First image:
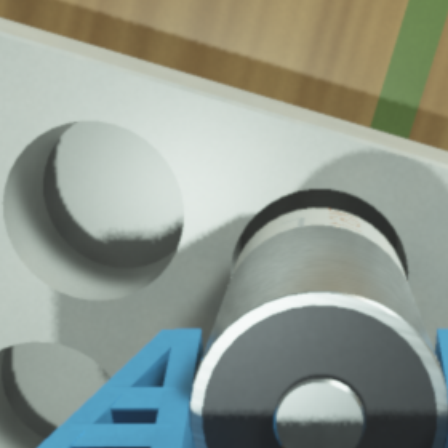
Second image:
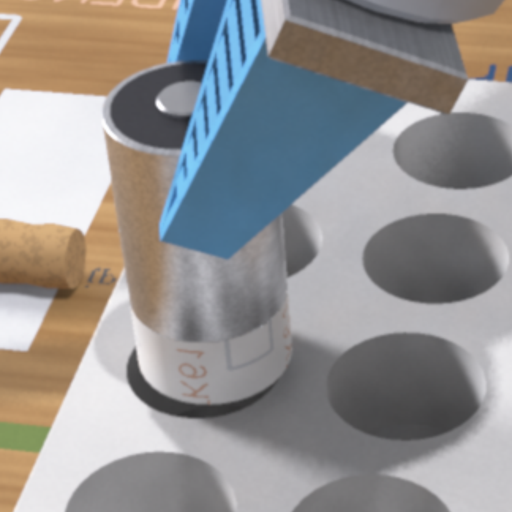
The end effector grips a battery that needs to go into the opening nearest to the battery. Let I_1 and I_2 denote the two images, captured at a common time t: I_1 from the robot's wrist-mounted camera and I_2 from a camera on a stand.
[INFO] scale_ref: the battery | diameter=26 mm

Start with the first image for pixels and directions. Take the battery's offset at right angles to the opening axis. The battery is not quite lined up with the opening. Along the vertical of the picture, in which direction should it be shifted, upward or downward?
Upward
